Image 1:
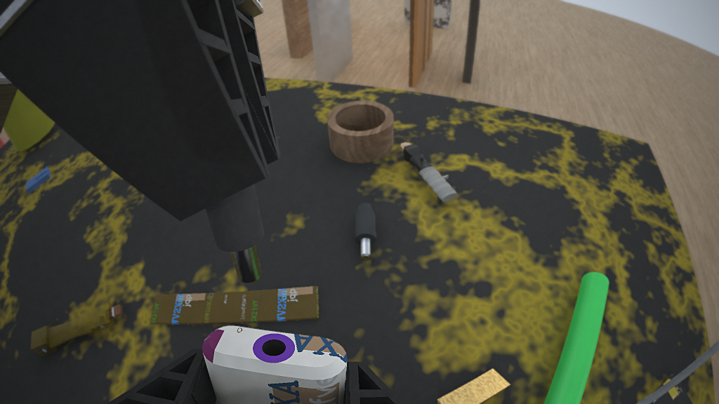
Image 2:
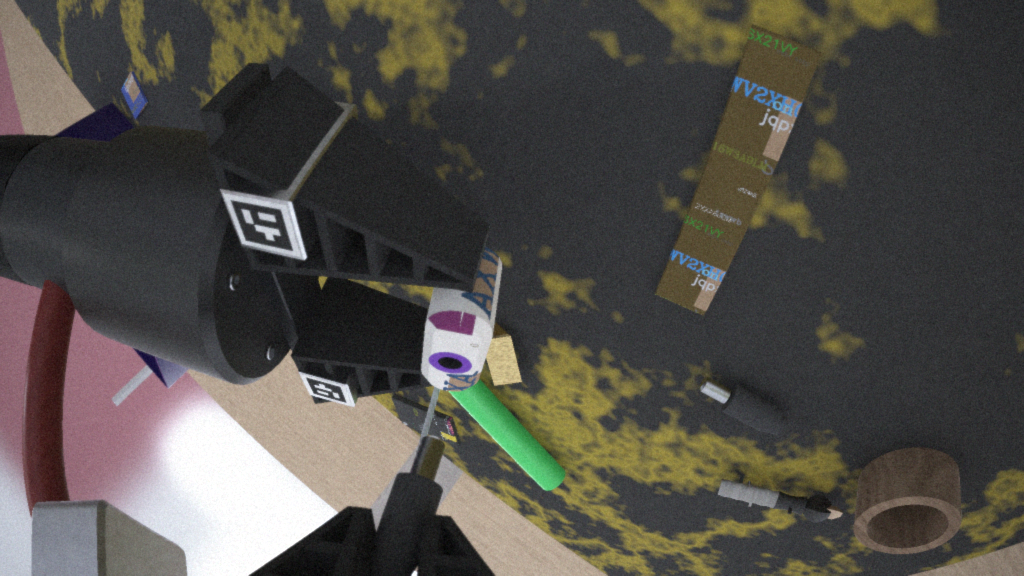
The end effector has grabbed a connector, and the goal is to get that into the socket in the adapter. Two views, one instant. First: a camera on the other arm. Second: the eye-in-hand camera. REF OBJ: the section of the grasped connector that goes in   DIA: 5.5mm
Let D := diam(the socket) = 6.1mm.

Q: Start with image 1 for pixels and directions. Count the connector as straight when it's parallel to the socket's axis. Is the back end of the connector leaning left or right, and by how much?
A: Left, 8°

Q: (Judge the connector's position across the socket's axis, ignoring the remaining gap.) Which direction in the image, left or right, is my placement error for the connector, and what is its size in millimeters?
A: Left, 4 mm

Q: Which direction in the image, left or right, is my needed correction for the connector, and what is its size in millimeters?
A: Right, 4 mm

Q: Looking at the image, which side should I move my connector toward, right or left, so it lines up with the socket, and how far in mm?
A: Right, 4 mm

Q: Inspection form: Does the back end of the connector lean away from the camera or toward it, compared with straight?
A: The back end leans 6° toward the camera.

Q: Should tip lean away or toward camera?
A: toward
